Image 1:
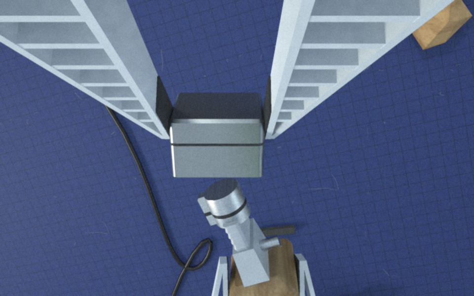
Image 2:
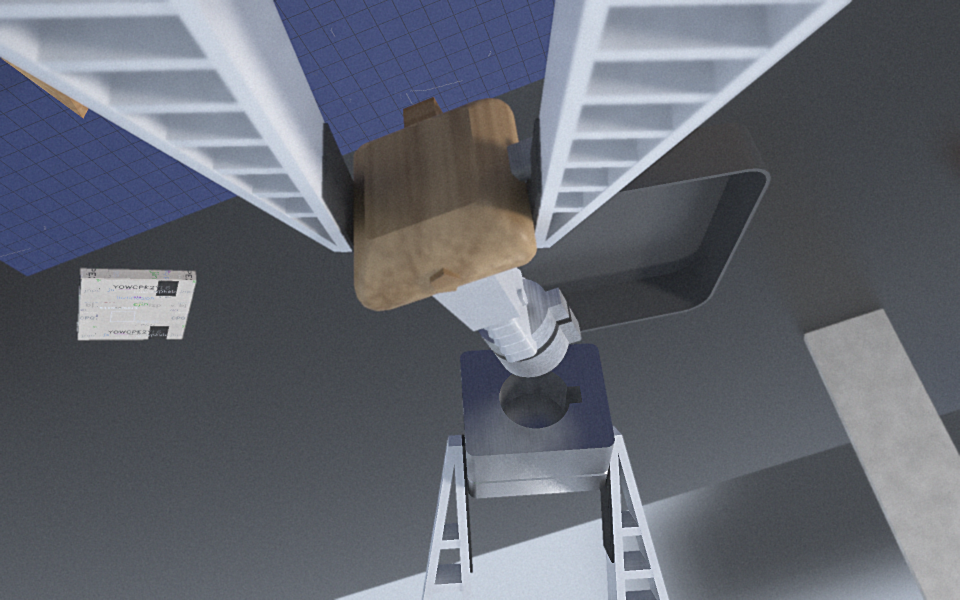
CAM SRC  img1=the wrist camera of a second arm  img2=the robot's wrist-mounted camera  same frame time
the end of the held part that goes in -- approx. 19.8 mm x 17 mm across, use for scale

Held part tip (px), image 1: [220, 188]
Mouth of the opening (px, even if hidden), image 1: [219, 158]
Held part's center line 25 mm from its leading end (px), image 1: [241, 231]
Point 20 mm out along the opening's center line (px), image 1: [219, 198]
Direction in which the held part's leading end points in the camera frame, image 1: [-0.37, -0.83, -0.42]
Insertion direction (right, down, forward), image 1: [0.00, -0.89, -0.46]
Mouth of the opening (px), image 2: [534, 397]
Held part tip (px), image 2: [535, 346]
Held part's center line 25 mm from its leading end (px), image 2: [495, 287]
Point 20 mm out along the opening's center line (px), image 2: [538, 351]
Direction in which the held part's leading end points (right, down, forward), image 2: [0.38, 0.54, 0.75]
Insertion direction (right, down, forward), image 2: [0.01, 0.61, 0.79]
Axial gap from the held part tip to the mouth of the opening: 17 mm
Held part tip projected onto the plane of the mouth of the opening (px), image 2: [532, 385]
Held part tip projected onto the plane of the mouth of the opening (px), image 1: [219, 154]
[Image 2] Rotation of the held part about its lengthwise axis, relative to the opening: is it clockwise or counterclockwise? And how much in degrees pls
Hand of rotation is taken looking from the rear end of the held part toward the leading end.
1° counterclockwise
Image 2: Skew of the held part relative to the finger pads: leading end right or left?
Right
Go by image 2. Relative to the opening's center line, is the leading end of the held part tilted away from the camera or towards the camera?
Away
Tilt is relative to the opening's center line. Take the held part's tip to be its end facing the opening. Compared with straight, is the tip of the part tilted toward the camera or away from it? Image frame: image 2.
The tip is tilted 4° away from the camera.
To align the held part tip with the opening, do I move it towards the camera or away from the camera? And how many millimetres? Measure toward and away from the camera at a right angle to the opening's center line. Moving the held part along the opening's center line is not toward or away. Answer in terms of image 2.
3 mm towards
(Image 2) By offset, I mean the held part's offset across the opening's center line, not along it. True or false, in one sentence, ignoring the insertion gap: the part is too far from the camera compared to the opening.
True, it is too far from the camera.
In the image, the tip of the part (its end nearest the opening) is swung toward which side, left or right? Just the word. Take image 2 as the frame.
right
